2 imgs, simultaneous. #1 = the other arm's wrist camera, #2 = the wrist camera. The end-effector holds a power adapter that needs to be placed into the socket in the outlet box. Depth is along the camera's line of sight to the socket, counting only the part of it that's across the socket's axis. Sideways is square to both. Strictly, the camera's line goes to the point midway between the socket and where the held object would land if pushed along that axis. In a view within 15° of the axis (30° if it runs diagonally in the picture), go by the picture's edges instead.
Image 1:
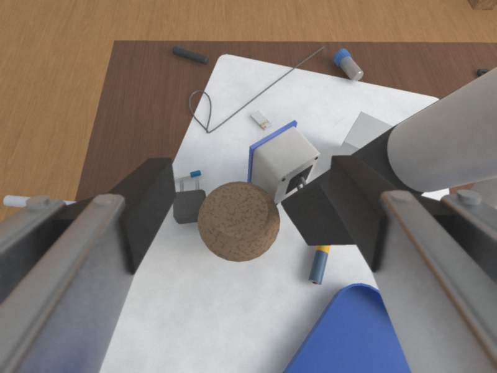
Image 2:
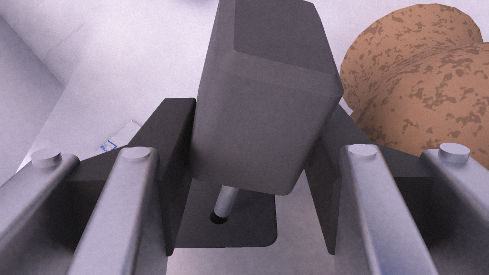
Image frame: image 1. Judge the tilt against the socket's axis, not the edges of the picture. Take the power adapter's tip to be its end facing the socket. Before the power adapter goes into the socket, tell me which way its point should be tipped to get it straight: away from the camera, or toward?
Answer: Toward

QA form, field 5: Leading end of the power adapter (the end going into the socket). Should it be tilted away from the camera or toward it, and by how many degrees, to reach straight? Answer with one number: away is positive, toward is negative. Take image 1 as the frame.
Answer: -7°

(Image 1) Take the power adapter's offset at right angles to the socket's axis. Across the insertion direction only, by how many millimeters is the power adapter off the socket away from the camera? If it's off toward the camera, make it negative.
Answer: -0.7 mm

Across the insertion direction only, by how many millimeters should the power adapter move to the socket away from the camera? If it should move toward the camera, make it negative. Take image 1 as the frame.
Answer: +0.7 mm

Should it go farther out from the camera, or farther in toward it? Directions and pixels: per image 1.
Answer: Farther out from the camera, 0.7 mm.

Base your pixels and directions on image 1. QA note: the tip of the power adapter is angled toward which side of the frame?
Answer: Right

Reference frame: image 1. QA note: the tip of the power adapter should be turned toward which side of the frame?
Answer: Left

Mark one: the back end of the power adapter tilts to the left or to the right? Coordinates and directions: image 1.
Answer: left
